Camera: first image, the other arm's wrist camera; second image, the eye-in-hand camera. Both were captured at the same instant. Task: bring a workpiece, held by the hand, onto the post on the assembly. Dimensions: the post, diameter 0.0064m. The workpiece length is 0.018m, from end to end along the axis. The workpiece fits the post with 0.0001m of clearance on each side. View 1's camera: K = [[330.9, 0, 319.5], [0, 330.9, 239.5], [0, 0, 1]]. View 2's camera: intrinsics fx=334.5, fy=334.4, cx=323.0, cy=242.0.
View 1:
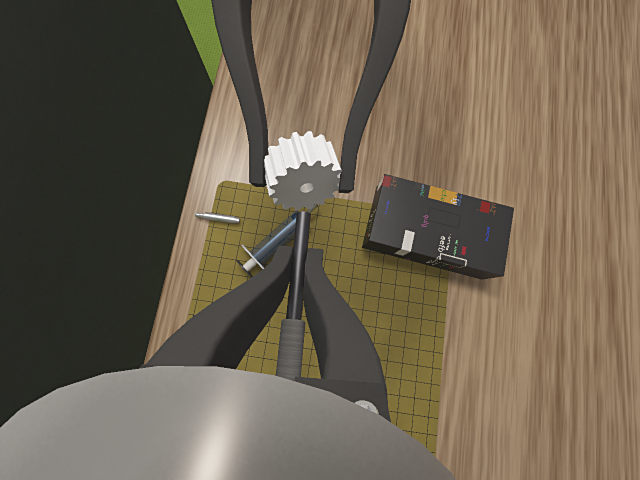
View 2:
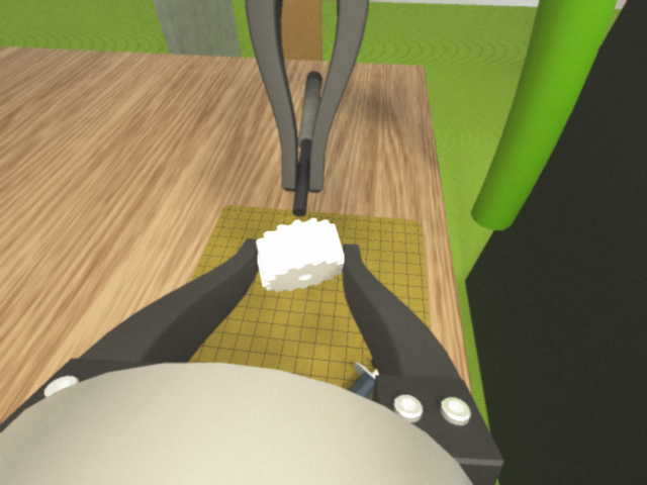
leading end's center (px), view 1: (307, 187)
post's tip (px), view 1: (303, 214)
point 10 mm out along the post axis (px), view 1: (305, 193)
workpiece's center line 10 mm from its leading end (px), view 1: (302, 171)
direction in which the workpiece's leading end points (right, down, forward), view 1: [0.24, 0.85, -0.47]
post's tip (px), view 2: (299, 212)
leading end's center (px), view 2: (296, 239)
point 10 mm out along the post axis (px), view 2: (297, 230)
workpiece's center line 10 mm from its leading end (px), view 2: (301, 260)
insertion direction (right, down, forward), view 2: [0.05, -0.83, 0.56]
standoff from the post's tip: 13.6 mm
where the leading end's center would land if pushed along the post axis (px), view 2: (298, 214)
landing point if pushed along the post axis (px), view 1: (304, 215)

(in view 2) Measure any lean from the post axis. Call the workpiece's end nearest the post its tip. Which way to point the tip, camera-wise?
Away from the camera.

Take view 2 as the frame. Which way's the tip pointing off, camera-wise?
Toward the camera.

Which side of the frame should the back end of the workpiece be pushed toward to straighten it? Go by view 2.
Left

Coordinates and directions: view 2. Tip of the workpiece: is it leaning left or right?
Left.

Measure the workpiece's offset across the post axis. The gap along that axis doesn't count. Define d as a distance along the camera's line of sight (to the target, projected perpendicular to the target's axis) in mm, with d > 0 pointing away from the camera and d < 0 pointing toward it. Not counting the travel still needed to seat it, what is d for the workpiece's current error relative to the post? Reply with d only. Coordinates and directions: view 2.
1.4

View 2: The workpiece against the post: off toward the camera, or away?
away

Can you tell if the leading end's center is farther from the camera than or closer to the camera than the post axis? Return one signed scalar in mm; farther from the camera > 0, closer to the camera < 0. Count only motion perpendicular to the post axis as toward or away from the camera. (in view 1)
1.3

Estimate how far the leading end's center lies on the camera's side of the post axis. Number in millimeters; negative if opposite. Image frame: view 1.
-1.3
